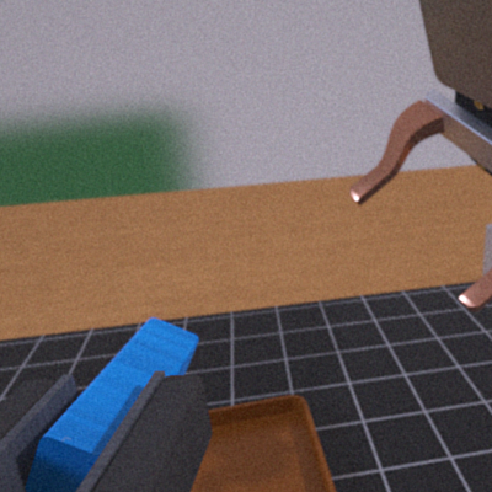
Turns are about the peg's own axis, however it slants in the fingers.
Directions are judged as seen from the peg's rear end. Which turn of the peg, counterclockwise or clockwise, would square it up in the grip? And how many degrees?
28° counterclockwise
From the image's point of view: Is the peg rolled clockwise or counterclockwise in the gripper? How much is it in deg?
28° clockwise
